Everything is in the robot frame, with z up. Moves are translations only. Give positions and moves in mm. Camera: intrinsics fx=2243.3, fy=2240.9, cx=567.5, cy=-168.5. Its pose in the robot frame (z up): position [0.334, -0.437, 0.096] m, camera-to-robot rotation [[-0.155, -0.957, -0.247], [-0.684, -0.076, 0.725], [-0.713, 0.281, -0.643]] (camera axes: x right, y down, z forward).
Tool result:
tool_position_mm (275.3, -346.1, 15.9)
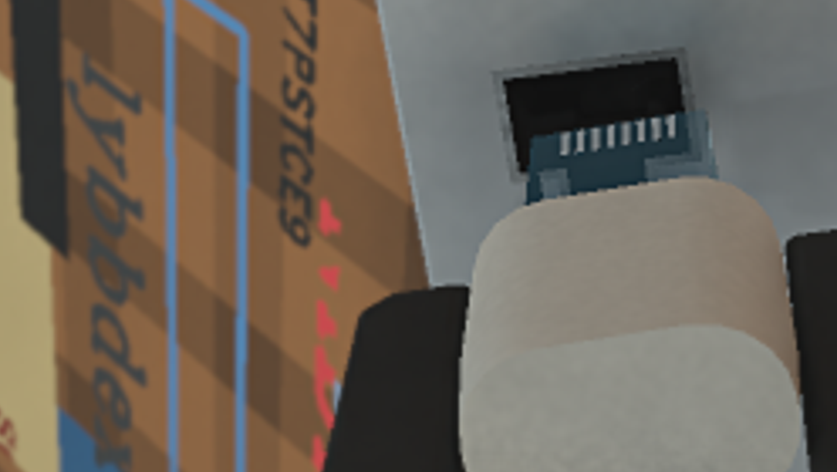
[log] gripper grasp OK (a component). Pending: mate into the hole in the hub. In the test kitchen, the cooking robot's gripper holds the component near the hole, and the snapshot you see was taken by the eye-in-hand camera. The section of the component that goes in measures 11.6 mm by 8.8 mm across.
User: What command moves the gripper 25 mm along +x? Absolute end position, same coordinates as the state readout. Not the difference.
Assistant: (300.3, -346.1, 15.9)
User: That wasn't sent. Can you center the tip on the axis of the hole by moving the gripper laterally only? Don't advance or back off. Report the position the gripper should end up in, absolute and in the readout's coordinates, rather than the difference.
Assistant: (276.5, -344.5, 17.3)
